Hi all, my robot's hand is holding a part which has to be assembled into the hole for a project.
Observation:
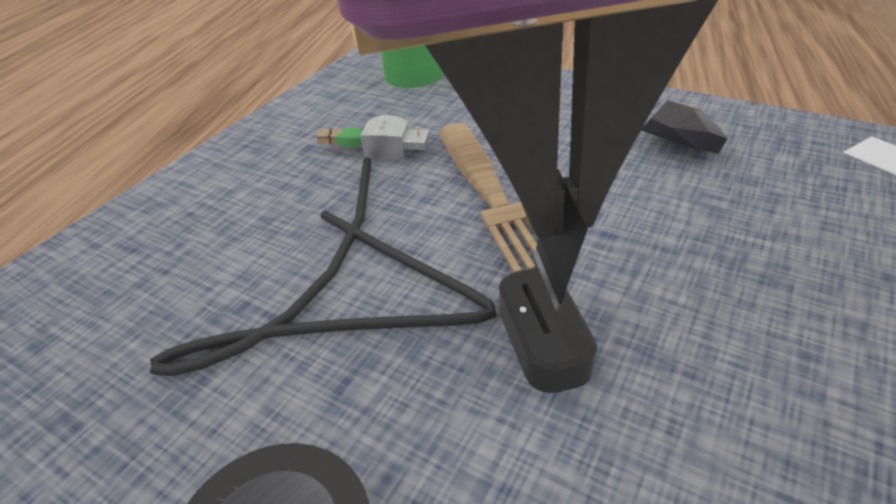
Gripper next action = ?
Swing the part's upper end 8° left and 10° away from the camera, pivoting on its leading end. Shift the part 2.7 mm left and 1.1 mm away from the camera. Then guide it straight in.
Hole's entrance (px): [535, 307]
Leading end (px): [545, 282]
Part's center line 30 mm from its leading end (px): [565, 217]
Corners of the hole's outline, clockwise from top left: [521, 284], [527, 283], [551, 332], [544, 333]
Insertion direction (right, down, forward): [0.06, 0.75, 0.66]
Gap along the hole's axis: 12.4 mm
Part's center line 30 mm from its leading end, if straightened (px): [551, 202]
